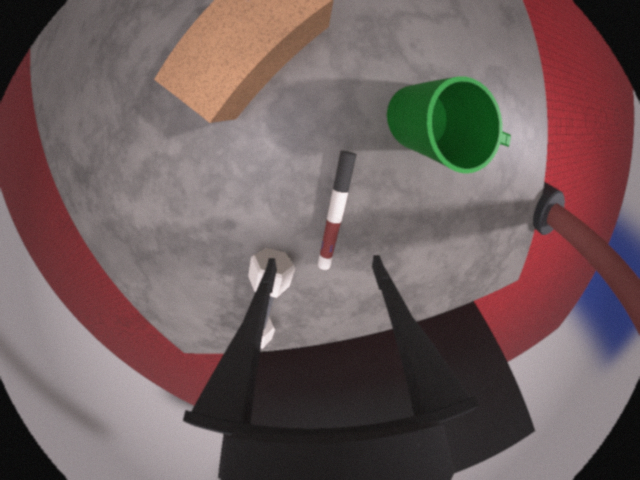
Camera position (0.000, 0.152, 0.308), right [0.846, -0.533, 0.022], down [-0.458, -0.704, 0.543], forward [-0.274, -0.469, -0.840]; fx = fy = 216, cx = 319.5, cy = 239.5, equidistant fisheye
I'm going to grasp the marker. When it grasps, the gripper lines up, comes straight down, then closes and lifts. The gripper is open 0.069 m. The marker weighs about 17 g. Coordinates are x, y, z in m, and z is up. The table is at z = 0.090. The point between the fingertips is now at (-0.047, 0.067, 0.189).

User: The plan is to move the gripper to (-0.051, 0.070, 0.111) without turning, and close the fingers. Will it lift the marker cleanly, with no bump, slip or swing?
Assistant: No.
